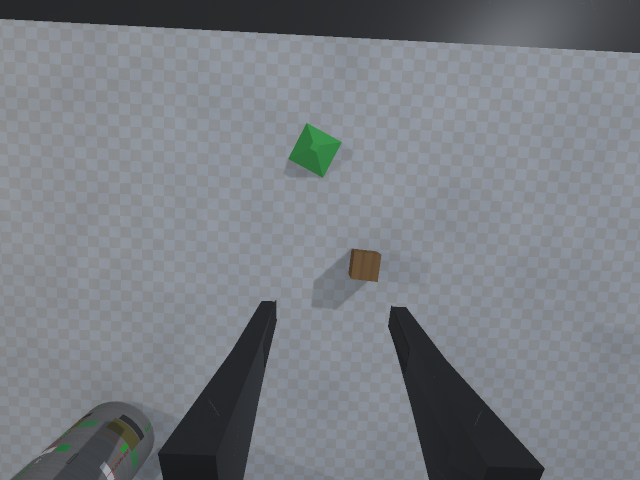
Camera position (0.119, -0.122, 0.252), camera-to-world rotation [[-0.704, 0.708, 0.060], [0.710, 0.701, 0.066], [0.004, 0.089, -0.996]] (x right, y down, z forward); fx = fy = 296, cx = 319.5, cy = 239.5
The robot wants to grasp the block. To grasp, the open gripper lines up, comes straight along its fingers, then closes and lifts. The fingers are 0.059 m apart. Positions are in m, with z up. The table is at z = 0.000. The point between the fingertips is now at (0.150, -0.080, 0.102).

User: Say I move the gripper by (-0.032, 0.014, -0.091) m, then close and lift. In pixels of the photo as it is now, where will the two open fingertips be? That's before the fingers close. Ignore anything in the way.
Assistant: (330, 259) and (402, 262)

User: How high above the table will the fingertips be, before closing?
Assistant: 0.011 m

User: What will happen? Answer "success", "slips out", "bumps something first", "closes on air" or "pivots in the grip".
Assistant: success

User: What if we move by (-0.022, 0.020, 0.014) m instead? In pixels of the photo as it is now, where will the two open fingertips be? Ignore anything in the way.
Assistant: (334, 317) and (458, 322)

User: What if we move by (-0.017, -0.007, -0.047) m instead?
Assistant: (296, 264) and (384, 268)

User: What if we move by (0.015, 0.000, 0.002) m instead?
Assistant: (255, 332) and (369, 337)

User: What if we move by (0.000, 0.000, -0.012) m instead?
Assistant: (279, 303) and (384, 308)
